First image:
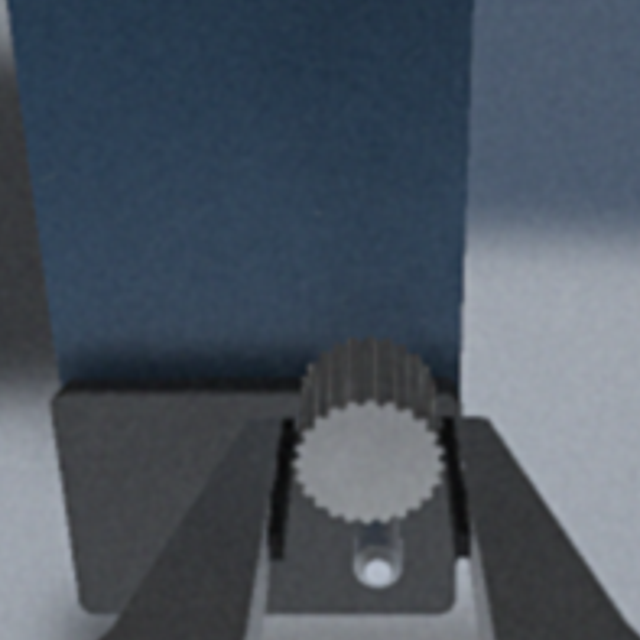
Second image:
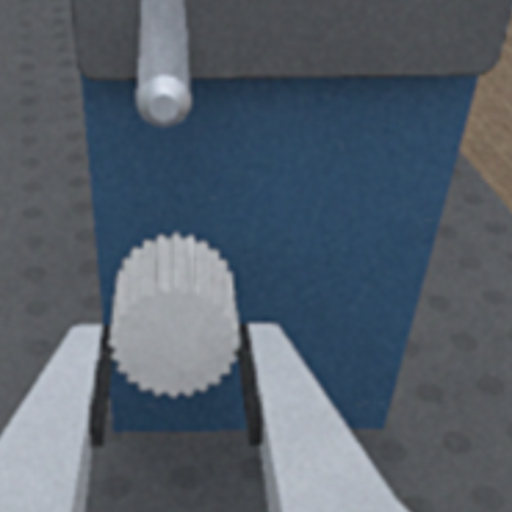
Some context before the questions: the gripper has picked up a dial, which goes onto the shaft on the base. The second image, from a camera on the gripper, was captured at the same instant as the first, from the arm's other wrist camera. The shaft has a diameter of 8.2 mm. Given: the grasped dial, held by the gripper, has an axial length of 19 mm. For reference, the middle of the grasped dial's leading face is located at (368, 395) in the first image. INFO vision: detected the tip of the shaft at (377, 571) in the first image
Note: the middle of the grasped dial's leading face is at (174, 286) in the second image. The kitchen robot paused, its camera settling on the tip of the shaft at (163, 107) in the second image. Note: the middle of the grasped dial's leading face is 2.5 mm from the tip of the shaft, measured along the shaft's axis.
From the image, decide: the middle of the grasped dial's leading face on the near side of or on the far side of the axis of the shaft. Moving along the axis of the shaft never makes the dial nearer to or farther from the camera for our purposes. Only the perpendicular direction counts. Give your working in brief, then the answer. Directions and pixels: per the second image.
The second image: leading end at (174, 286), shaft at (163, 107)
The first image: leading end at (368, 395), shaft at (377, 571)
Let g be the gap along the axis, d the offset away from the second image's camera, and s the offset to the right in the second image
s ≈ 1.2 mm
In the second image it looks 30.3 mm out along the axis: 0.45 g + 0.89 d - 0.01 s = 30.3
In the first image it looks -26.6 mm out along the axis: 0.52 g - 0.85 d = -26.6
Solving: g = 2.5 mm, d = 32.8 mm
Answer: Far side

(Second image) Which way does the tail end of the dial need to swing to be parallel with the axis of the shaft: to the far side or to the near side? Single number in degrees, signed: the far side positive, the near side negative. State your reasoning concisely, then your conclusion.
If it were straight, the dial would be seen about 39° from end-on
It's seen about 29° from end-on
Its tail end leans 39 - 29 = 10° to the near side, so its leading end points to the far side
Answer: 10

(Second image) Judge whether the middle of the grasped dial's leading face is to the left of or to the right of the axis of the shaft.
Right

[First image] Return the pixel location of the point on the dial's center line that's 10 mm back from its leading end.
(368, 430)

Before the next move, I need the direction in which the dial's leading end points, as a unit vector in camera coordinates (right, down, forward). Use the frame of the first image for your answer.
[0.00, -0.53, 0.85]

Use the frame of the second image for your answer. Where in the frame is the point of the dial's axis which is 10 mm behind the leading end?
(174, 316)

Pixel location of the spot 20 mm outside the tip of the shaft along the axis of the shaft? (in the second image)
(164, 179)

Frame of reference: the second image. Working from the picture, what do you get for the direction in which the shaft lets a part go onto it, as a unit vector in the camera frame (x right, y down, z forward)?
[-0.01, -0.68, 0.74]

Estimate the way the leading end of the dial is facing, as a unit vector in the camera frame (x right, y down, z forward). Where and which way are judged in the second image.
[0.00, -0.53, 0.85]

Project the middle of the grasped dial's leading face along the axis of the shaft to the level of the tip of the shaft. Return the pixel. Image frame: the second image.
(174, 277)

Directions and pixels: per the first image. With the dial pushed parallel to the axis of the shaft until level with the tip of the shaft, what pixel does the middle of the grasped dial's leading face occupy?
(368, 389)
